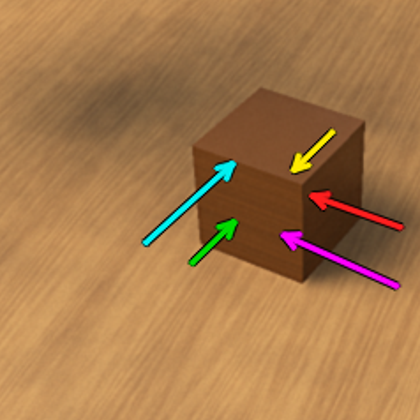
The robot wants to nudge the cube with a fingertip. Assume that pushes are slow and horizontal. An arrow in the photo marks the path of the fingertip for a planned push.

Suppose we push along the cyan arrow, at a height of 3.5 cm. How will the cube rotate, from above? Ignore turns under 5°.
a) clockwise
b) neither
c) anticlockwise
a
